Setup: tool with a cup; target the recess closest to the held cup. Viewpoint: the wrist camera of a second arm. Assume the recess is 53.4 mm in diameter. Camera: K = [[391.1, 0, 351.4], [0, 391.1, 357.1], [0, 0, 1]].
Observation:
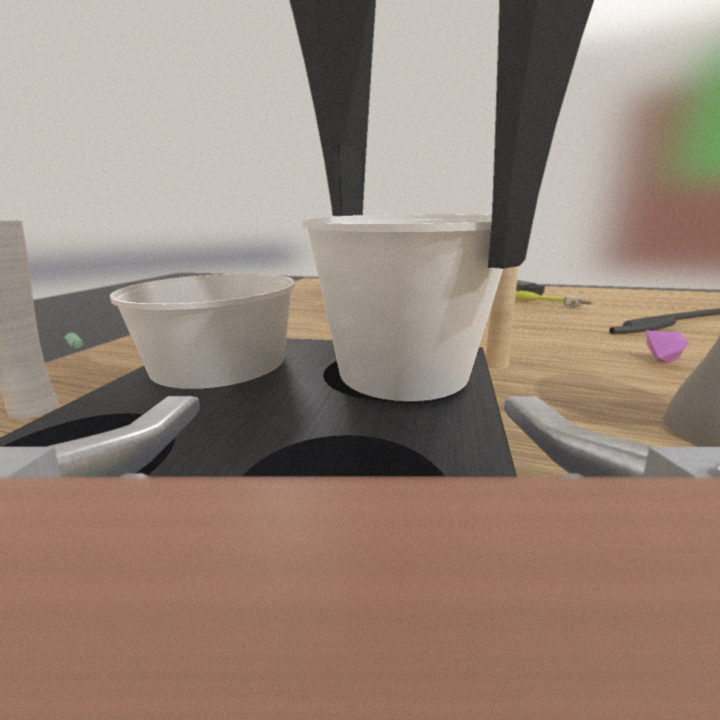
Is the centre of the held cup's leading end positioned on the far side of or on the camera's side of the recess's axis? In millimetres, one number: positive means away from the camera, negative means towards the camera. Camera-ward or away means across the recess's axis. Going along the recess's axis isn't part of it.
-4

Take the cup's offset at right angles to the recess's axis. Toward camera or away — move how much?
4 mm away from the camera.

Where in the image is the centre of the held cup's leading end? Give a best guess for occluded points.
[403, 370]

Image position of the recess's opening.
[387, 372]

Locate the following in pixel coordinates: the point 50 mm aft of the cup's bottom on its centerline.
[407, 241]

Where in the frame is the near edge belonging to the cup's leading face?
[404, 400]

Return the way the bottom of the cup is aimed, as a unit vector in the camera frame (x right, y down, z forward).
[0.02, 0.93, 0.37]

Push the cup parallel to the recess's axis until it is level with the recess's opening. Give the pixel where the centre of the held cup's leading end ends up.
[403, 376]

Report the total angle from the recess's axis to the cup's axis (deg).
2°
